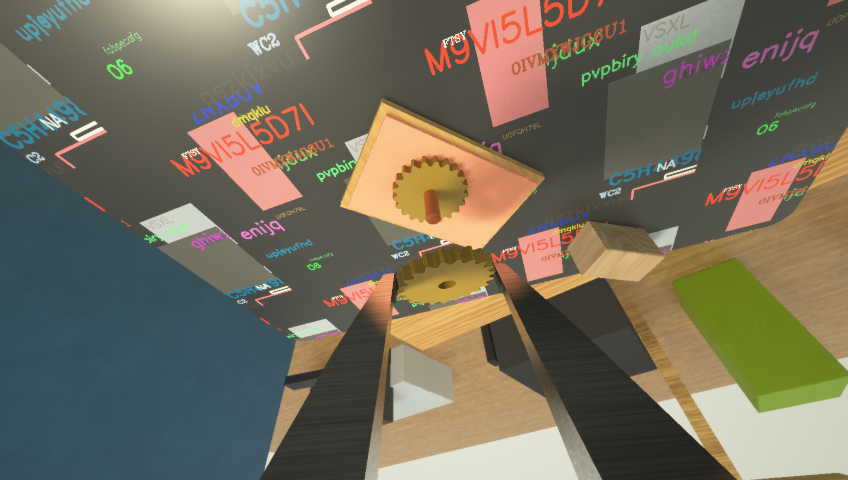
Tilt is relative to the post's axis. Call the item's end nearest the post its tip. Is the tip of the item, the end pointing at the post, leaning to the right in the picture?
No

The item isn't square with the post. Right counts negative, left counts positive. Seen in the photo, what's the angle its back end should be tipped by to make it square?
6°

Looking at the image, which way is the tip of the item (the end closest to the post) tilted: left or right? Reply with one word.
left

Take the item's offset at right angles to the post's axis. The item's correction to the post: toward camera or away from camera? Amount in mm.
Toward camera, 1.5 mm.

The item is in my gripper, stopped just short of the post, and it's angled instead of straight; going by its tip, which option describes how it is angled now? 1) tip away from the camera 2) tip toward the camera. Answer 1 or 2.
2

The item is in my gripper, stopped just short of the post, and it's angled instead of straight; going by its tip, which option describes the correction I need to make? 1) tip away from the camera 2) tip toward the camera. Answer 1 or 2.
1

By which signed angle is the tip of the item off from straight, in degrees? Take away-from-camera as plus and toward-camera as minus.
-13°

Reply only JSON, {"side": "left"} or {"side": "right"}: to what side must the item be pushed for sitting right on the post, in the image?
{"side": "left"}
